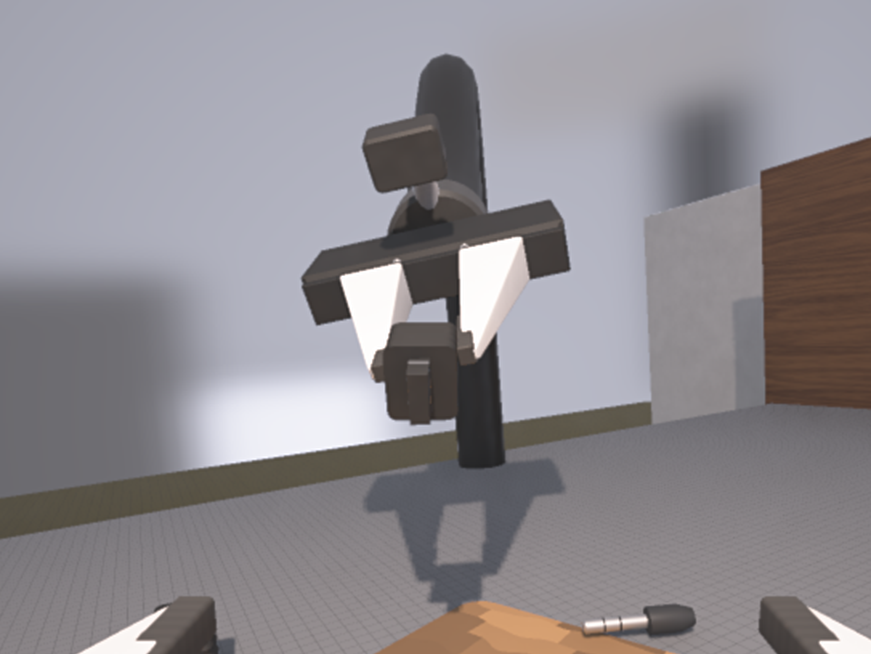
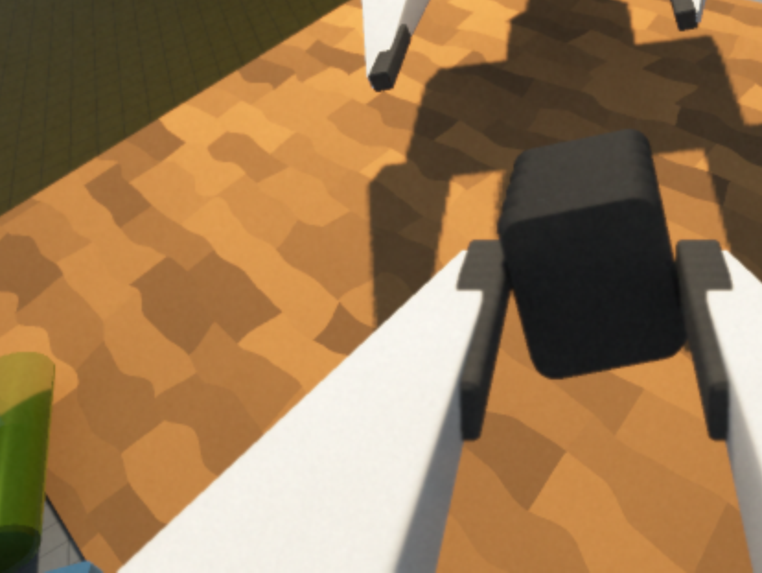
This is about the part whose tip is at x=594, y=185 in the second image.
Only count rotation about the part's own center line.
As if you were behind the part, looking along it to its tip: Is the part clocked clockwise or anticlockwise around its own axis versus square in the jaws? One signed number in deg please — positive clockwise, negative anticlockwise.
-12
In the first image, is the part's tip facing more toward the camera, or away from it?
Toward
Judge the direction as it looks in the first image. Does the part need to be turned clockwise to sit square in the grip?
No
